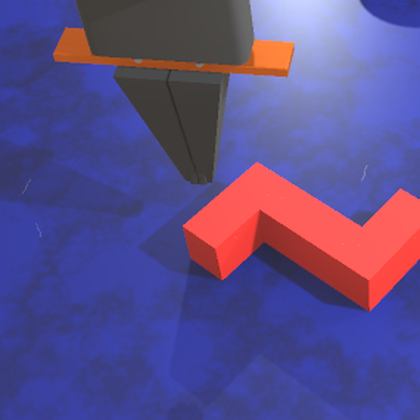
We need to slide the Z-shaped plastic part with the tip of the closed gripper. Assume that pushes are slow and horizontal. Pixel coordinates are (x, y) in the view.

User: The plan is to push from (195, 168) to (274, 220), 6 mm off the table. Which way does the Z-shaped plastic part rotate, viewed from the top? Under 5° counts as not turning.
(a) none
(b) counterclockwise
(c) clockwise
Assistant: a
